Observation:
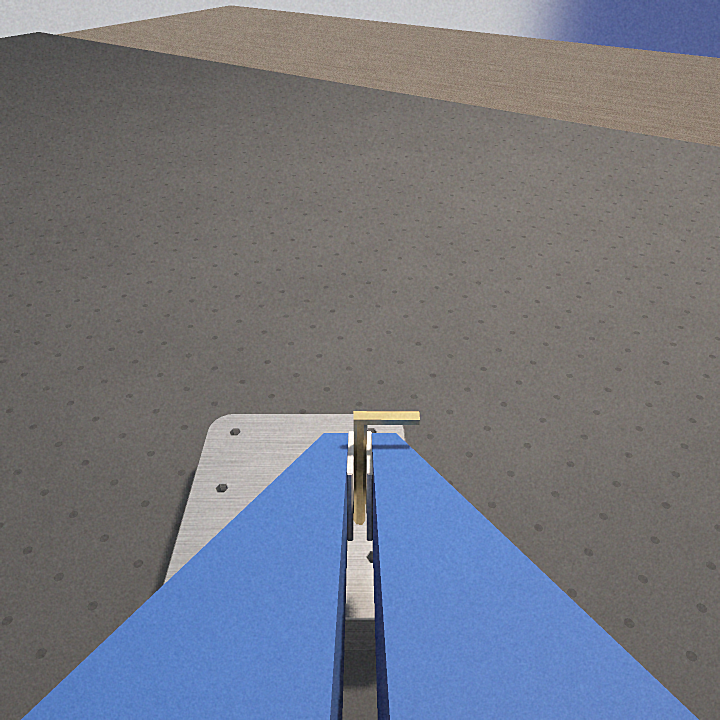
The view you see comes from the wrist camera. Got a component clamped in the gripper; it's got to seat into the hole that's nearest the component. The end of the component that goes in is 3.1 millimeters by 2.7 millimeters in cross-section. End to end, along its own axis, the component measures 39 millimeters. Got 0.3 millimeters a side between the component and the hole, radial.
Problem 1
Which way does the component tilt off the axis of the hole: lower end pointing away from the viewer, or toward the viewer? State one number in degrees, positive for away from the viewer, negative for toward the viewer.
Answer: 0

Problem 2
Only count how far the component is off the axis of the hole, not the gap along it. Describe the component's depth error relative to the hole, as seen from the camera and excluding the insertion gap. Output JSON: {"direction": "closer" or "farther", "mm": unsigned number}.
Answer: {"direction": "farther", "mm": 1.7}

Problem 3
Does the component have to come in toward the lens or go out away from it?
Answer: in
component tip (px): (359, 520)
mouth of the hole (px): (373, 556)
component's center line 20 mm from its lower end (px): (359, 470)
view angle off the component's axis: 36°
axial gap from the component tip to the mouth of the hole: 14.0 mm
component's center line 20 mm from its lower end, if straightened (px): (359, 470)
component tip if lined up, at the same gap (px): (374, 526)
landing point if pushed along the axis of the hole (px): (359, 551)
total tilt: 1°
